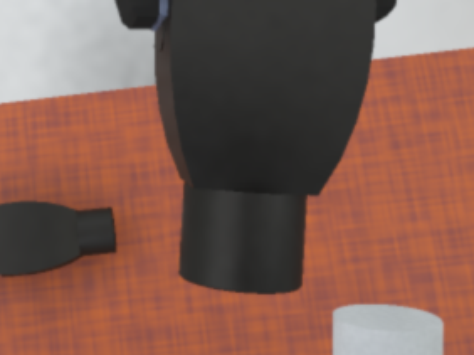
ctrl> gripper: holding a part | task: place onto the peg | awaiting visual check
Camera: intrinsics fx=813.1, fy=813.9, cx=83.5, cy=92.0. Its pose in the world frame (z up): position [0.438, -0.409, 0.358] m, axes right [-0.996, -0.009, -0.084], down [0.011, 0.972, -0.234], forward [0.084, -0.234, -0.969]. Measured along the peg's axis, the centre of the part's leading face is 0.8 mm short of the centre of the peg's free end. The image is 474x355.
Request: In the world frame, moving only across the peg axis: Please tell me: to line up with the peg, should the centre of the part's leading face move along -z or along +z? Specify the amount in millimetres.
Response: +z, 17.4 mm
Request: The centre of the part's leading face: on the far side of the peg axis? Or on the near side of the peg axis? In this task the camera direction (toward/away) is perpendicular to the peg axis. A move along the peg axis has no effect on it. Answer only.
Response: far side
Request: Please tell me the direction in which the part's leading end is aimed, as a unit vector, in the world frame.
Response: [0.07, 0.97, -0.21]
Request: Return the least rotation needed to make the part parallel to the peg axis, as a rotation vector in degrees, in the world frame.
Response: [-1, 1, 4]
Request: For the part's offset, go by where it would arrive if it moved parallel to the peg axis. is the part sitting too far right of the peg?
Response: no
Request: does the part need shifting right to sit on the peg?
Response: yes
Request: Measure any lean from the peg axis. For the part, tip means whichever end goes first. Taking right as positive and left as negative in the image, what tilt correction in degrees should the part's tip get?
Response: 4°
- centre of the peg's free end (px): (386, 317)
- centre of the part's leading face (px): (239, 280)
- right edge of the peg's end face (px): (441, 320)
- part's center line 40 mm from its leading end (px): (254, 25)
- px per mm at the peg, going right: 8.0
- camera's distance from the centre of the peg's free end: 11.9 cm
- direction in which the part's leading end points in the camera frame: [-0.06, 1.00, -0.01]
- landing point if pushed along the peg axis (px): (239, 285)
